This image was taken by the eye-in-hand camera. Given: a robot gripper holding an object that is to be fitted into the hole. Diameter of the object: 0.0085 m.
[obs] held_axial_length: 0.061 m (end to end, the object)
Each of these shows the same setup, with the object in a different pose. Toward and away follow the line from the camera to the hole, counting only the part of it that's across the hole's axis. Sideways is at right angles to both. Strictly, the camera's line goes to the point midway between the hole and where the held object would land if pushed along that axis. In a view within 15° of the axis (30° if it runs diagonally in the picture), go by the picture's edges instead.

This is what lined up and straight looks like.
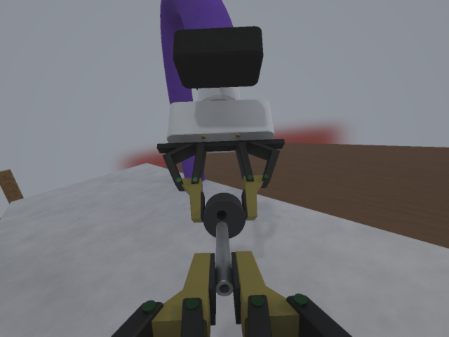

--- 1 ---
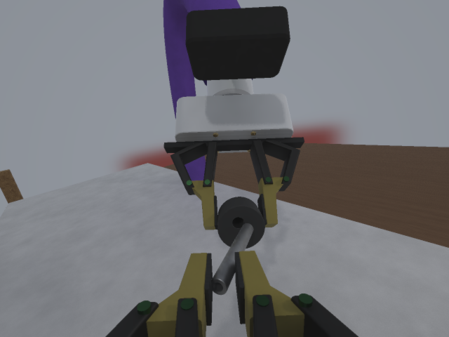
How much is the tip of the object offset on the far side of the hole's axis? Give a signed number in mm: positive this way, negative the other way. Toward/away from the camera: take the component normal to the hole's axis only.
4
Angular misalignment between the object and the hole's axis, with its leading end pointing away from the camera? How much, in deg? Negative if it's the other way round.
6
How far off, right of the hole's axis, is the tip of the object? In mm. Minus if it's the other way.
6
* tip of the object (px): (247,228)
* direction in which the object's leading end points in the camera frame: [0.34, -0.18, 0.92]

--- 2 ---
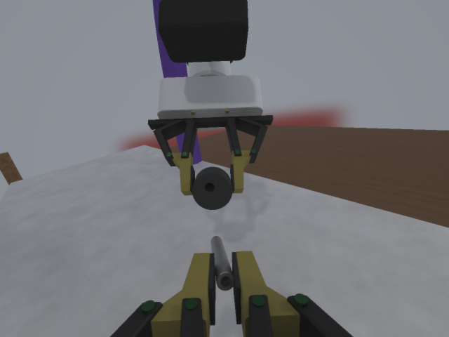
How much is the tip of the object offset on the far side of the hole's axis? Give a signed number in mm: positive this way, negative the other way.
28
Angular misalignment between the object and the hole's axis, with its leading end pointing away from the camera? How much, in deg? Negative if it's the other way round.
18
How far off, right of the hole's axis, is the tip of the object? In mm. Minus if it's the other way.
8
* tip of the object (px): (216,241)
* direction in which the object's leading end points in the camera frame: [-0.10, 0.04, 0.99]

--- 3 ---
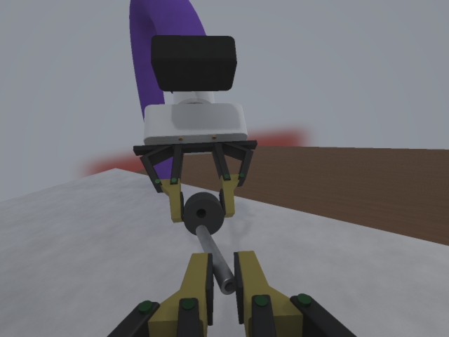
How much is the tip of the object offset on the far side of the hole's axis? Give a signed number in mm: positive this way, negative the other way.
1
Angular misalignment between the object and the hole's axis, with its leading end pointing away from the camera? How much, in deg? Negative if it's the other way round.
0
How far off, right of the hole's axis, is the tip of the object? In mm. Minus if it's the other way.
-2
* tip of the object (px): (201,230)
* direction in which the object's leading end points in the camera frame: [-0.30, -0.15, 0.94]

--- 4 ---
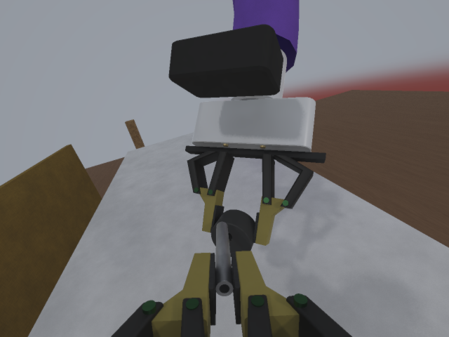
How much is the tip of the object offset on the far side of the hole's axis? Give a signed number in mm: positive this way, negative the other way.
-17
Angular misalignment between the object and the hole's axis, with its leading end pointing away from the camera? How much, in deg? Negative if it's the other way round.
23
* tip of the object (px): (221,226)
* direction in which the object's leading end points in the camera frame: [-0.02, -0.20, 0.98]

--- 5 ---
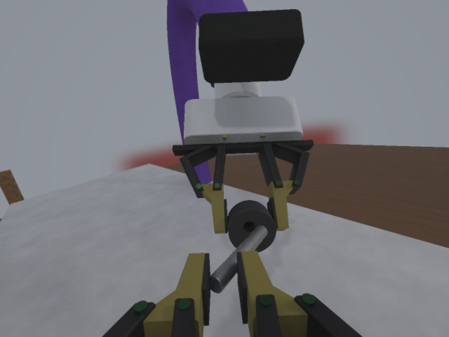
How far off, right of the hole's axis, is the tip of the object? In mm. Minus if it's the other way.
8
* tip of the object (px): (261,230)
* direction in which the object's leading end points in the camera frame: [0.53, -0.17, 0.83]

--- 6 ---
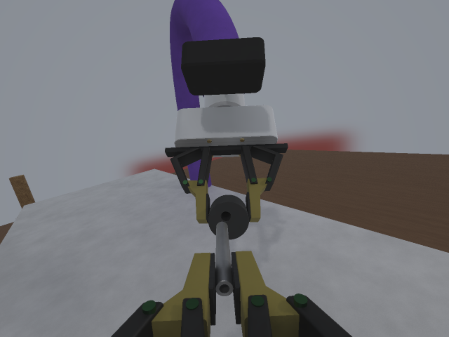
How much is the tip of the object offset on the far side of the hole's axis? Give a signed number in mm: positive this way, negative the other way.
-2
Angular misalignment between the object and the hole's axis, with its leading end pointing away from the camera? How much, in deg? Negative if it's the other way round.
-2
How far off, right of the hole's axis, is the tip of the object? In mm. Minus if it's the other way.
-3
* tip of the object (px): (221,226)
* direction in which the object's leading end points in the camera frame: [-0.02, -0.20, 0.98]

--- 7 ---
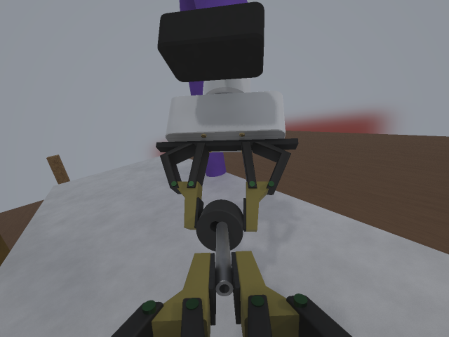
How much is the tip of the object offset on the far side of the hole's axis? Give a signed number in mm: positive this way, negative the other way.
-2
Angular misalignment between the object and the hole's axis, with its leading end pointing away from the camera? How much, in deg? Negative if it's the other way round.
5
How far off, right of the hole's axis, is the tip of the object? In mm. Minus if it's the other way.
4
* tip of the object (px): (221,226)
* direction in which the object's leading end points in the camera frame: [-0.02, -0.20, 0.98]
